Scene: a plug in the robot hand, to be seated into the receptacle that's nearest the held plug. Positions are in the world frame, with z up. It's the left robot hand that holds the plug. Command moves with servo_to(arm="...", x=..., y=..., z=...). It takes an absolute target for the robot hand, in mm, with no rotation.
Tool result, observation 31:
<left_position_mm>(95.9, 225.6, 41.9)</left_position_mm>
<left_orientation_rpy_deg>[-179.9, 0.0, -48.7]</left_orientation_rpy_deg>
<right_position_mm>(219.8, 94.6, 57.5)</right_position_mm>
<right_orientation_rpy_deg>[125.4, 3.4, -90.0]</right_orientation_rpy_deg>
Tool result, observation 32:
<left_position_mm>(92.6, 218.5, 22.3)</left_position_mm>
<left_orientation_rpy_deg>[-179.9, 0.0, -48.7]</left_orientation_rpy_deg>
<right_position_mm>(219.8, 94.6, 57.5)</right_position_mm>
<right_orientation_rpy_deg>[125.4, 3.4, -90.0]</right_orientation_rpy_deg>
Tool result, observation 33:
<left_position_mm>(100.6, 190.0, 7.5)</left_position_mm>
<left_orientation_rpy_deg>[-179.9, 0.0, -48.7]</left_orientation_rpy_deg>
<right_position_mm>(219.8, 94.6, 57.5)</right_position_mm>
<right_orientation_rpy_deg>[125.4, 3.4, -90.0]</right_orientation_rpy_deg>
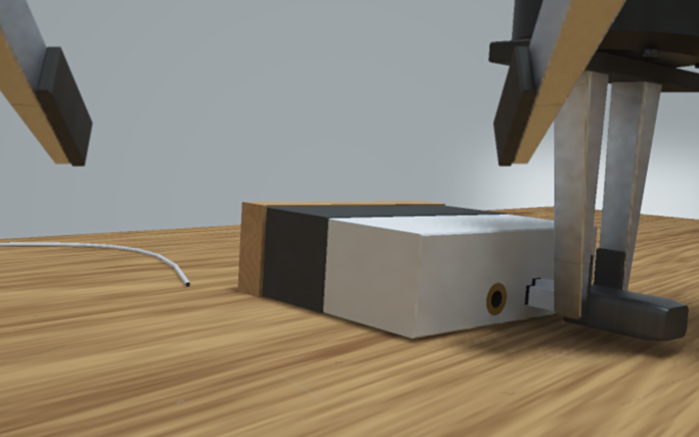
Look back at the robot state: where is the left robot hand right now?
(100.6, 190.0, 7.5)

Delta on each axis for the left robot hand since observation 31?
(4.7, -35.6, -34.4)

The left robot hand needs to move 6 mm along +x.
servo_to(arm="left", x=106.6, y=190.0, z=7.5)
